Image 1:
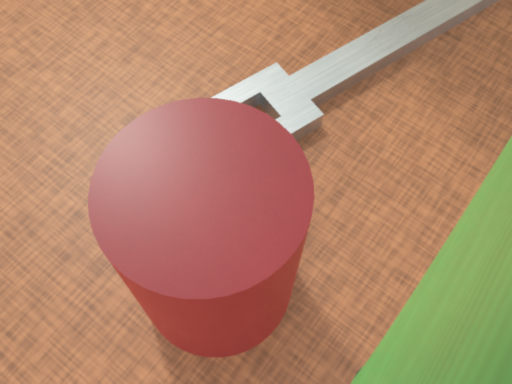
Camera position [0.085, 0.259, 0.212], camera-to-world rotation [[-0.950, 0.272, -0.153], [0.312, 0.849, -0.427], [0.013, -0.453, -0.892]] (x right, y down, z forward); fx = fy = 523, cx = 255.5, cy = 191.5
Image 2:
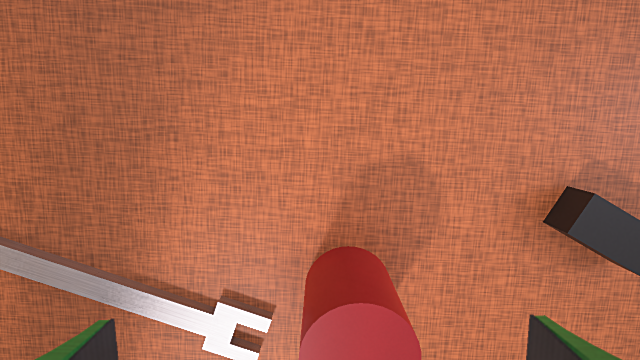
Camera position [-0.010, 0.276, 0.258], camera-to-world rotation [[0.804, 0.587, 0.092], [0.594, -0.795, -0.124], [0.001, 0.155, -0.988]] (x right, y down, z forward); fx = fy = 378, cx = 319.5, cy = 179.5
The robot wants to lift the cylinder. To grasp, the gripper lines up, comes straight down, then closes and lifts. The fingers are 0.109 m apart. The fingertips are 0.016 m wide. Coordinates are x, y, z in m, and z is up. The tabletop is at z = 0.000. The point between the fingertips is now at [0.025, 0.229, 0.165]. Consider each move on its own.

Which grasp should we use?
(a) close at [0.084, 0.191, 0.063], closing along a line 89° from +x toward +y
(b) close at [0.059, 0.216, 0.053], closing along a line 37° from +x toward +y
(a)

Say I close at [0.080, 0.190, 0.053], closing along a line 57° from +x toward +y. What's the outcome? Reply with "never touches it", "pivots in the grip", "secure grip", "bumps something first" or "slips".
secure grip

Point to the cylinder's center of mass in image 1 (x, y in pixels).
[211, 244]

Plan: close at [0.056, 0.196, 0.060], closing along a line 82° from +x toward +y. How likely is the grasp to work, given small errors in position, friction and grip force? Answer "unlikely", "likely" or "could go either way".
could go either way

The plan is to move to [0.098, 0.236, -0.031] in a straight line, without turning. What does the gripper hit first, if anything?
The cylinder

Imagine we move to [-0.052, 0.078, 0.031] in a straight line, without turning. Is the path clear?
Yes.

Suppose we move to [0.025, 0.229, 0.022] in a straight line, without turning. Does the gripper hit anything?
No

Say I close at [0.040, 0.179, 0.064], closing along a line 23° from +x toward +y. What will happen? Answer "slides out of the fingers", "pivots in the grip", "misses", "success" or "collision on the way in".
collision on the way in

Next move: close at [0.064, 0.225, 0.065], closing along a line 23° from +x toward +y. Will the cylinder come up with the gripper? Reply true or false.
false

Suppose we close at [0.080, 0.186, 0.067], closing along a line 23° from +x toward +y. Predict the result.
It's held firmly, and lifts cleanly.
